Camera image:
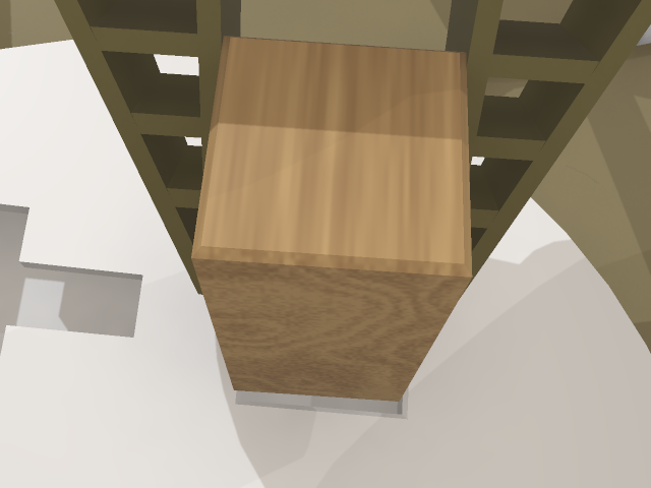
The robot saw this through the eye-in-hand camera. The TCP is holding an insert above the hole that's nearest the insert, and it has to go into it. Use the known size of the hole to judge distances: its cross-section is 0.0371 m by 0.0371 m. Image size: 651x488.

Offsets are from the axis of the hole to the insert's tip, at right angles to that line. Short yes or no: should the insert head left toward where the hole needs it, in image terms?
No

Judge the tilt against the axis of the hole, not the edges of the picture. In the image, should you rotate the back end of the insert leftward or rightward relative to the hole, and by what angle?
Rightward, 7°

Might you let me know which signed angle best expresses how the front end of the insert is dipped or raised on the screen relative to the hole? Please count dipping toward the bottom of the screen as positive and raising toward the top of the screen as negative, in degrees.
+9°

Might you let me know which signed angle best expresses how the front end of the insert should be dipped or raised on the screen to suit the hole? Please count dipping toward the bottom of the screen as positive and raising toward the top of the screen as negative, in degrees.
-9°

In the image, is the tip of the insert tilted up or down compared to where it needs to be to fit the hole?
down
